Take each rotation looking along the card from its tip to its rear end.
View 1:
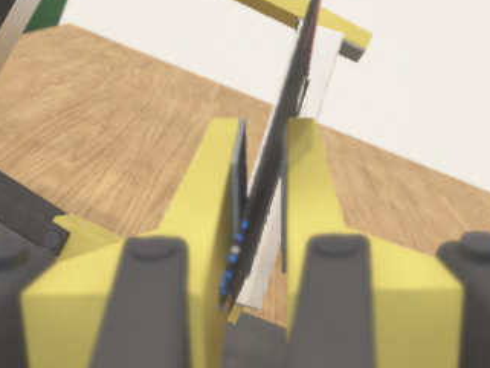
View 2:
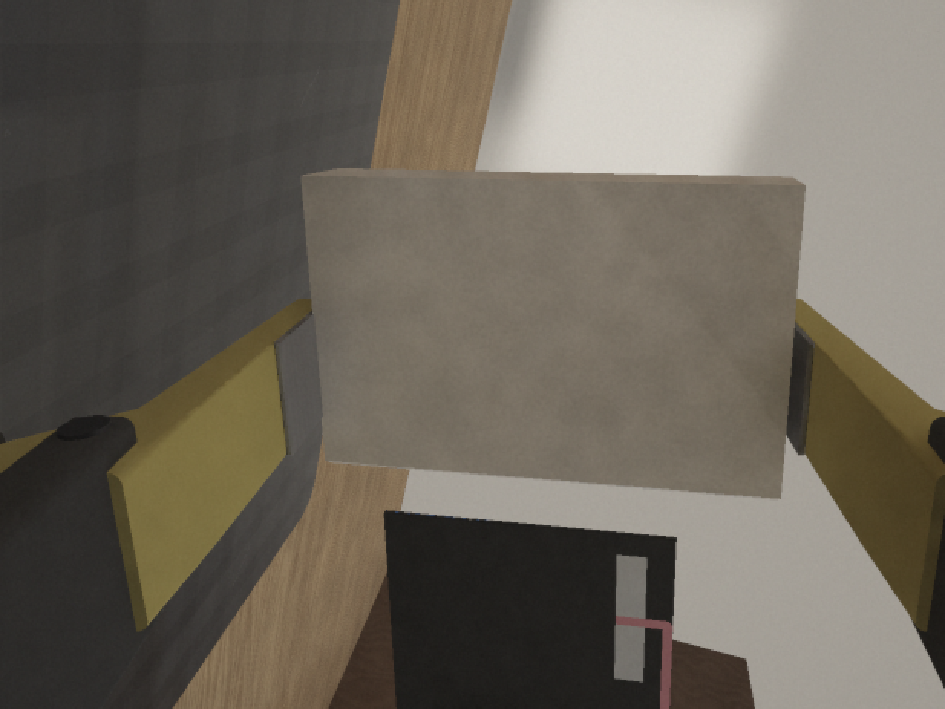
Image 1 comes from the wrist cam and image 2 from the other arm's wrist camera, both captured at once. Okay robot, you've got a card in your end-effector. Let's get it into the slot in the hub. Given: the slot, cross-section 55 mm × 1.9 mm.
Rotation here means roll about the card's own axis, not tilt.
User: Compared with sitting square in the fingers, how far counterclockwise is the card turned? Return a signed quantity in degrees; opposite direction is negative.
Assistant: +18
